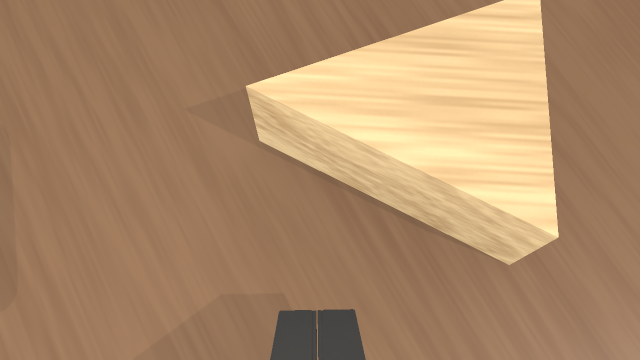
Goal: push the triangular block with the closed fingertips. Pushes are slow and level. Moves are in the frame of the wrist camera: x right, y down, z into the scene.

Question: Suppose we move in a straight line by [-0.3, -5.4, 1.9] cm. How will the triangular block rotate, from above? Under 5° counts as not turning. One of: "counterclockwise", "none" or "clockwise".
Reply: clockwise

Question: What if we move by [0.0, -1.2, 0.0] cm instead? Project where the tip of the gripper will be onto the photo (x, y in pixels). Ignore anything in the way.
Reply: [317, 279]
